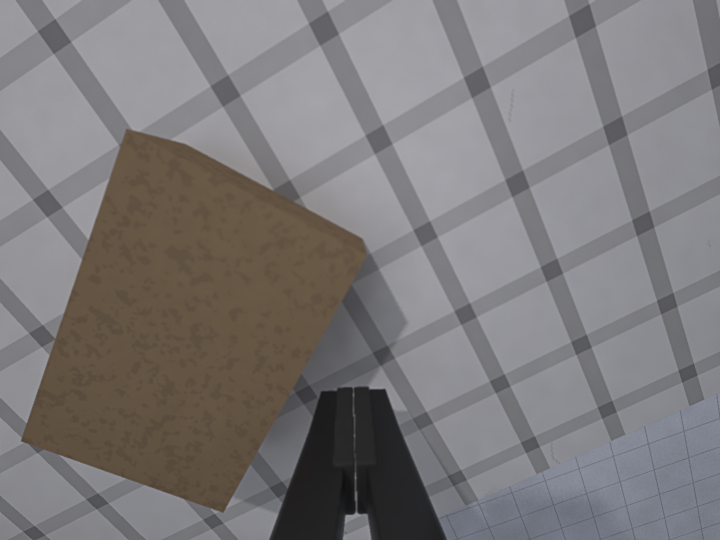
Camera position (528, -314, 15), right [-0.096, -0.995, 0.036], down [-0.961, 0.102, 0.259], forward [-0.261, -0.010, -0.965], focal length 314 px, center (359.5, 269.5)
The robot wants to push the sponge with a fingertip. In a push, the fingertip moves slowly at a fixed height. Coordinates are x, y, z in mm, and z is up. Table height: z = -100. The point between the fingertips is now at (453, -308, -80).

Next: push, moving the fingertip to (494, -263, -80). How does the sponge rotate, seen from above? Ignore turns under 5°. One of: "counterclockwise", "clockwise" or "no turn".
counterclockwise

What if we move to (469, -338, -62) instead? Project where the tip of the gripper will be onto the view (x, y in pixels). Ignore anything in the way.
(451, 388)
